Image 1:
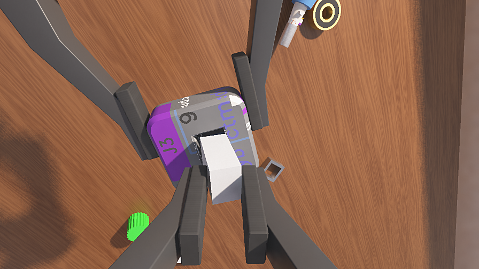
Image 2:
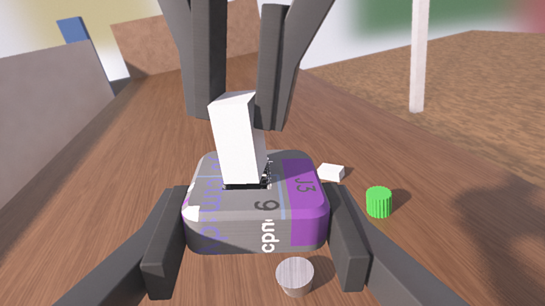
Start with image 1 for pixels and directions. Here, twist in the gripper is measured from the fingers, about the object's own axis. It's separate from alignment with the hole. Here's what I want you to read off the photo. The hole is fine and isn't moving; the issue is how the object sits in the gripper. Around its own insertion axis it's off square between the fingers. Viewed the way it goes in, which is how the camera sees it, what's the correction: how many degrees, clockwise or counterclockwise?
3.3 degrees clockwise

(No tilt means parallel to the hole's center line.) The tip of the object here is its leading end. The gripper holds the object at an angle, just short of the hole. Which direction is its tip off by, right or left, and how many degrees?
Left, 7.0 degrees

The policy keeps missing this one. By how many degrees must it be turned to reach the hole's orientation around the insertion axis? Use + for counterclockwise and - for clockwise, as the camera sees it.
12.3°
